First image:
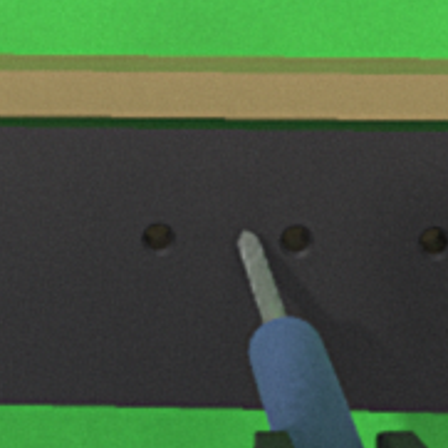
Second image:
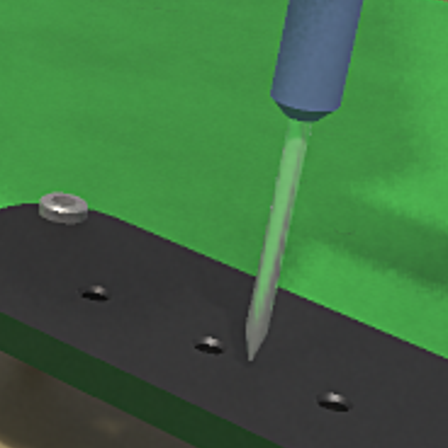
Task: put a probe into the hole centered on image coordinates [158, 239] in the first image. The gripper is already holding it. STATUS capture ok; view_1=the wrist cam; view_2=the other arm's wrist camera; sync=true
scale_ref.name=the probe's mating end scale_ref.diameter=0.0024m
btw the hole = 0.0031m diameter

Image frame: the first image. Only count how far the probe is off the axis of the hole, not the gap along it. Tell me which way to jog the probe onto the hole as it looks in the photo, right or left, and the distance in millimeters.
Left, 10.1 millimeters

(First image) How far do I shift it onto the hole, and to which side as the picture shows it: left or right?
10.1 mm to the left
